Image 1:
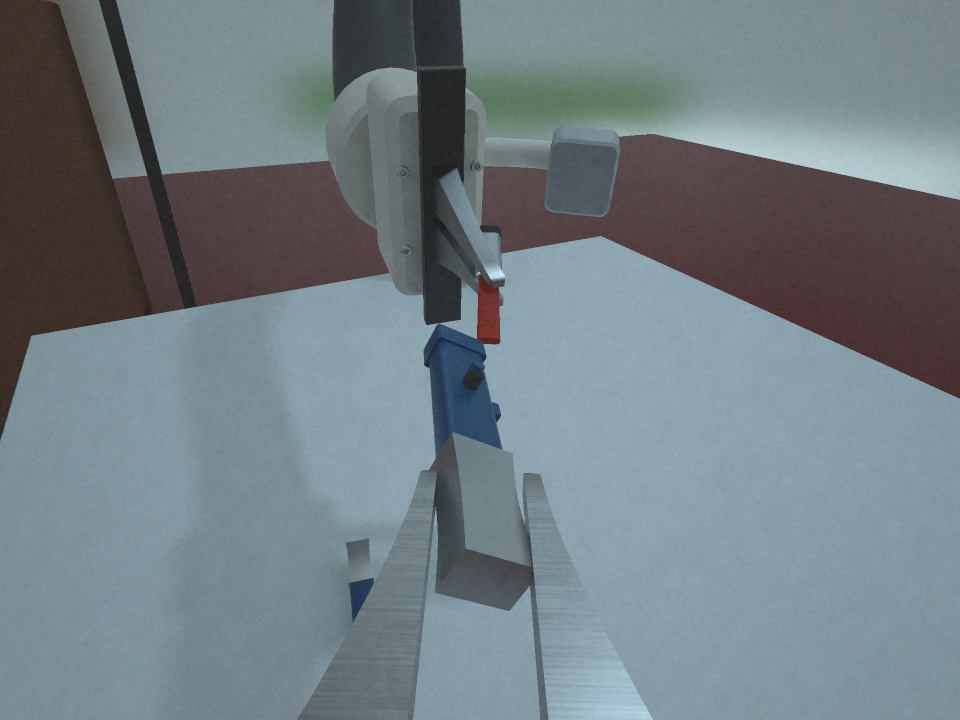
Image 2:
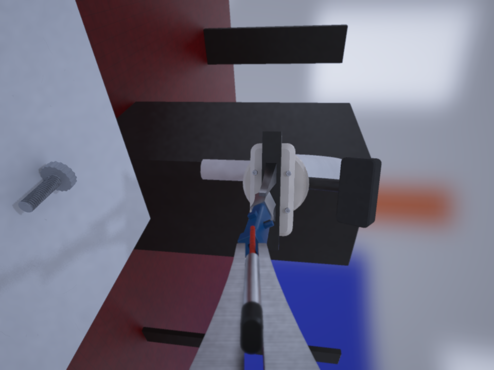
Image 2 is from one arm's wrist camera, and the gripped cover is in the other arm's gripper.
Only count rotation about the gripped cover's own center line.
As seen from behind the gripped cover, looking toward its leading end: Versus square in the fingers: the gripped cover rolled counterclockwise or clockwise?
clockwise

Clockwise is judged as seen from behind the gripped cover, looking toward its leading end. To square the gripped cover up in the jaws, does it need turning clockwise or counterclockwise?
counterclockwise
